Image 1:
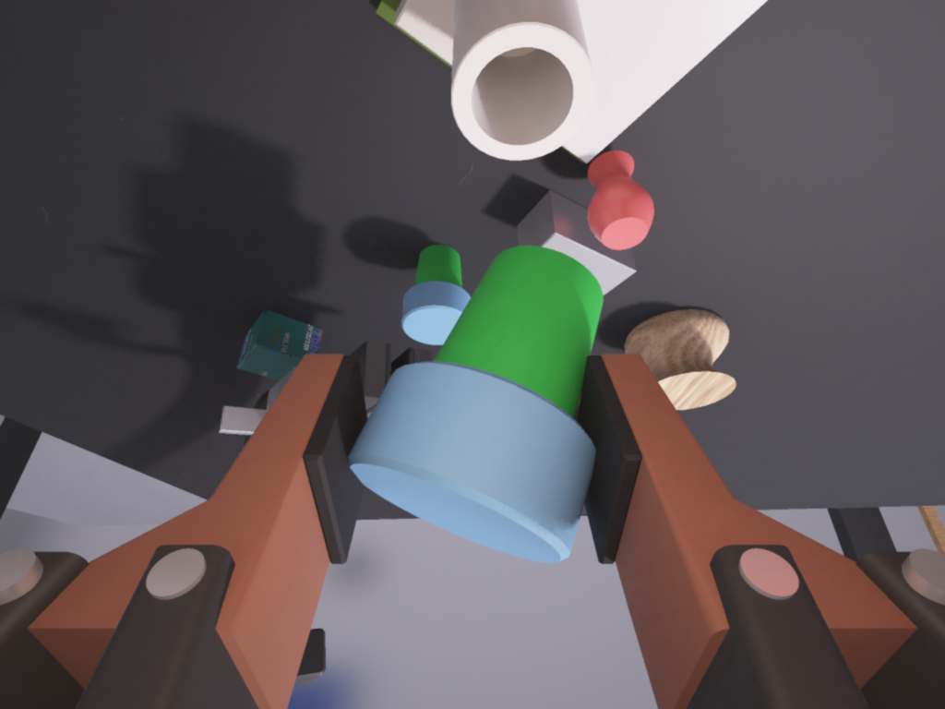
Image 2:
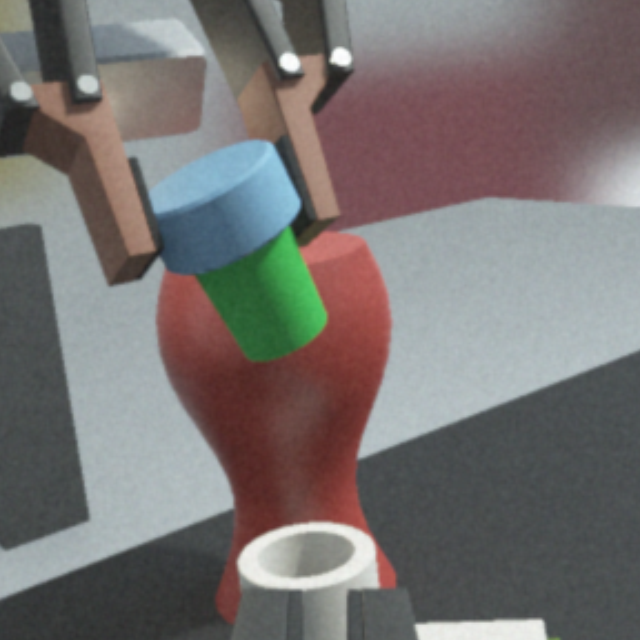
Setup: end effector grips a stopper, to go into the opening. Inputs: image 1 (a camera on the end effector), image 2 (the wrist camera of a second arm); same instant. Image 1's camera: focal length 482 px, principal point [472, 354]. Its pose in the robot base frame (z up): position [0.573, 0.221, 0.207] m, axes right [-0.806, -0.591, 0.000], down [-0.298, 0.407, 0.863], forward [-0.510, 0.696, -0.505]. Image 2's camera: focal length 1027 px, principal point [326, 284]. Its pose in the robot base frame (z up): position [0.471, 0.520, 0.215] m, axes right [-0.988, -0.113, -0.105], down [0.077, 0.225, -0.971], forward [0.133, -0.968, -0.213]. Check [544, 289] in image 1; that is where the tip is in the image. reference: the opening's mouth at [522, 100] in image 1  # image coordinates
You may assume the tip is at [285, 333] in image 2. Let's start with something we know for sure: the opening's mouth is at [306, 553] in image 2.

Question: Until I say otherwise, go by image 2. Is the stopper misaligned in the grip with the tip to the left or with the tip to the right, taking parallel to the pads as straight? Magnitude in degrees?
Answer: right, 22 degrees

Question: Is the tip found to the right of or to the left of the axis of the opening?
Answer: right

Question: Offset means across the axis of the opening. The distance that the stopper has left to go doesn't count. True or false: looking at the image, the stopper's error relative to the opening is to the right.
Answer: True

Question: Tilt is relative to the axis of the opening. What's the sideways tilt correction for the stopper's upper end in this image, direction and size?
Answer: Right, 19°

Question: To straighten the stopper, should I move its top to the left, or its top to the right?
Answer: Top to the right

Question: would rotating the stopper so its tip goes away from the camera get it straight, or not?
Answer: no

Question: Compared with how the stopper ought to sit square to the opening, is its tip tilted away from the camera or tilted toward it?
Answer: Away from the camera

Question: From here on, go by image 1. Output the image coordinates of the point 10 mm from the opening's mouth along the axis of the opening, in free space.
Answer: [524, 124]

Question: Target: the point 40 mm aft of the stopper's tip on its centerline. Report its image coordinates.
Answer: [466, 478]

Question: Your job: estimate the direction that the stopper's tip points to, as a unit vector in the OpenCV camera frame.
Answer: [0.37, -0.81, 0.45]

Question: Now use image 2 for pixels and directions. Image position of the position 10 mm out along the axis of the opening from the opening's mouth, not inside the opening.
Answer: [301, 518]

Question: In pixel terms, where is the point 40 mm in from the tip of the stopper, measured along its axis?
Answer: [214, 198]

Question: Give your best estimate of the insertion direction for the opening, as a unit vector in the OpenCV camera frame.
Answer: [0.10, 0.97, 0.21]

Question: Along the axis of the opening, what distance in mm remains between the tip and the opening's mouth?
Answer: 61 mm

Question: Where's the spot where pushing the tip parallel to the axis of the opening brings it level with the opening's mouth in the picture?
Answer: [311, 553]

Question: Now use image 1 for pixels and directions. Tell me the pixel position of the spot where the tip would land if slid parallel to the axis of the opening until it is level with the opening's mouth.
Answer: [526, 103]

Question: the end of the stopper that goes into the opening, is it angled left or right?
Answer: right

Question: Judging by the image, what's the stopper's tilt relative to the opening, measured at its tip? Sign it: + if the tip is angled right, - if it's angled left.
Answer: 22°

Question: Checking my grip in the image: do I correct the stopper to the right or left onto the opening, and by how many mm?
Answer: Left, 1 mm
